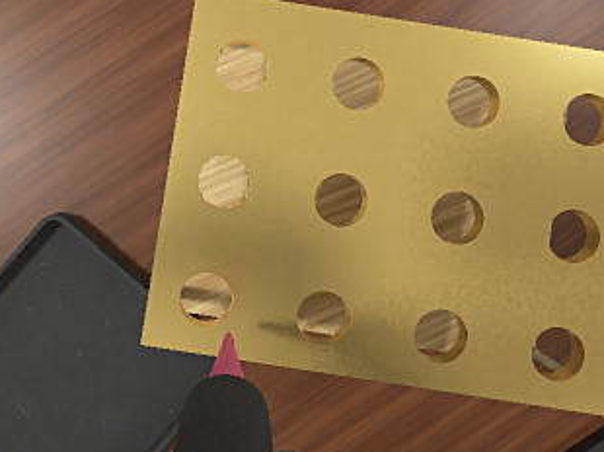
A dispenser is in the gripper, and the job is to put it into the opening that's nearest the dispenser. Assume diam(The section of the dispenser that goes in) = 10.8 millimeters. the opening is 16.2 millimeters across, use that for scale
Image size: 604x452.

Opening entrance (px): (206, 300)
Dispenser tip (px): (228, 336)
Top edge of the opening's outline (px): (206, 273)
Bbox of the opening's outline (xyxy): [179, 273, 232, 327]
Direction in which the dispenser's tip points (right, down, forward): [0.02, 0.04, 1.00]
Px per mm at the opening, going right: 3.3
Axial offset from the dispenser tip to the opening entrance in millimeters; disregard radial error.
Unclear when looking along the axis: roughly 0 to 18 mm. A look from the side would settle it.
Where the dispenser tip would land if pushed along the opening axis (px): (227, 320)
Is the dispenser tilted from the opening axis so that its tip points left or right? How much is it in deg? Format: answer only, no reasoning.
Right, 1.5 degrees
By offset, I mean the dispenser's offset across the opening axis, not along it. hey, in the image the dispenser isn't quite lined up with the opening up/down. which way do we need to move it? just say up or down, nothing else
up
